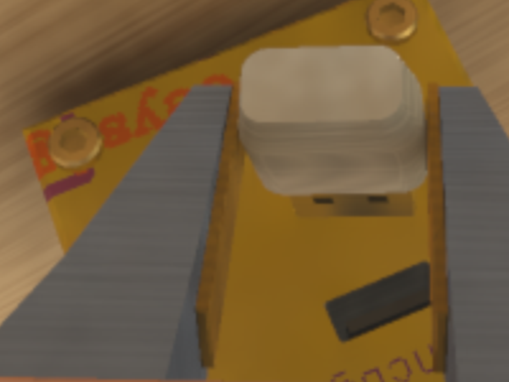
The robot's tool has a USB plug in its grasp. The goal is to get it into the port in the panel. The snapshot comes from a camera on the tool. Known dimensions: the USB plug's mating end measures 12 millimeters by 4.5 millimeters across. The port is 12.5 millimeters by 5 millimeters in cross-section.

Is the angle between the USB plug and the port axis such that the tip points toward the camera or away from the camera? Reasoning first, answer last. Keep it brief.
If it were straight, the USB plug would be seen about 23° from end-on
It's seen about 19° from end-on
Its tail end leans 23 - 19 = 4° toward the camera, so its tip points away from the camera
Answer: Away

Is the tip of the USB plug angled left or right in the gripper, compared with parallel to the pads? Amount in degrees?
Right, 5 degrees

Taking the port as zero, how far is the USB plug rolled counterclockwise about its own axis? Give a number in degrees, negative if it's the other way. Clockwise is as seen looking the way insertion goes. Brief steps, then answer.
Across its tip, its midline runs from (297, 196) to (416, 194)
Matched to the port, that would run from (301, 220) to (411, 171)
So it's rolled about 24° clockwise
Answer: -24

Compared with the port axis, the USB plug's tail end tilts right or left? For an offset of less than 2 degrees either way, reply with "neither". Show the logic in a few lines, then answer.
Tip at (356, 195)
20 mm back along its center line: (333, 124)
If it were straight, that would be at (347, 107)
The difference has a component of 15.0 px left
At about 11.47 px/mm, that's 15.0 / 11.47 = 1.3 mm
Its tail end leans asin(1.3 / 20) = 4° that way, so its tip points right
Answer: Left

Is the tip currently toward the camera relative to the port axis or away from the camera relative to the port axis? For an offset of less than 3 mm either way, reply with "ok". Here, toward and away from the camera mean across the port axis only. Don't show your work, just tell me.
Away

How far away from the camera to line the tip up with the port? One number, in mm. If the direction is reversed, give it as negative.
-5.7
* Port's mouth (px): (384, 301)
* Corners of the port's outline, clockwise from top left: (322, 302), (427, 259), (447, 299), (340, 344)
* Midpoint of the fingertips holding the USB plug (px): (336, 109)
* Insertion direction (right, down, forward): [0.07, 0.47, 0.88]
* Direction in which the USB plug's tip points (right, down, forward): [0.14, 0.40, 0.91]
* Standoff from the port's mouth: 16.4 mm
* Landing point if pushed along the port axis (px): (362, 252)
